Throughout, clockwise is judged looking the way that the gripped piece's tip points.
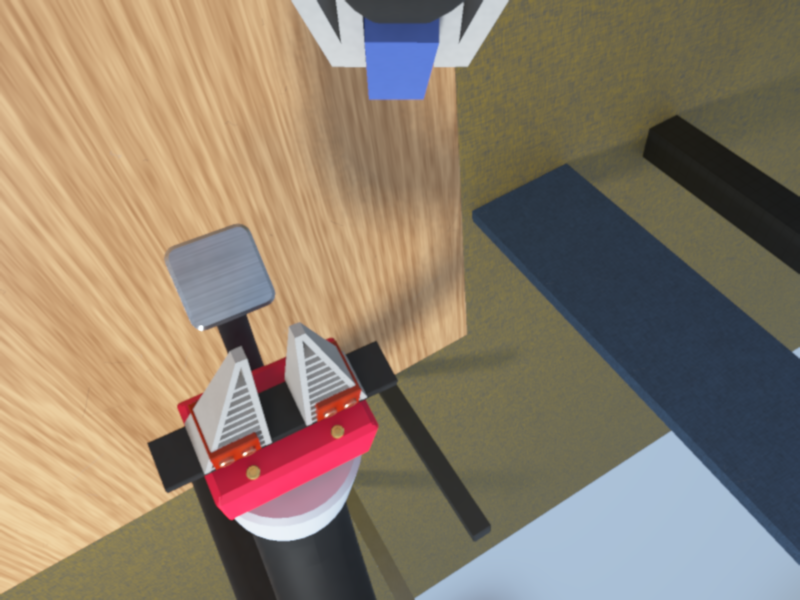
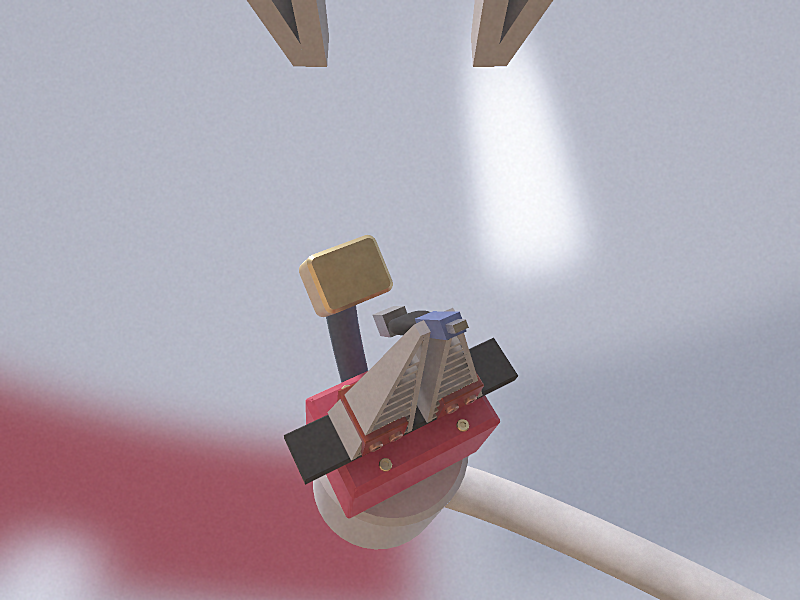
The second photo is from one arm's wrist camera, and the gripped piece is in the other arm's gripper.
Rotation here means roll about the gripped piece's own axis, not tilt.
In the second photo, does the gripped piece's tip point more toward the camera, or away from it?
Toward
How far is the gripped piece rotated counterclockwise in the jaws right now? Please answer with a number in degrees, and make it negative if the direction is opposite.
0
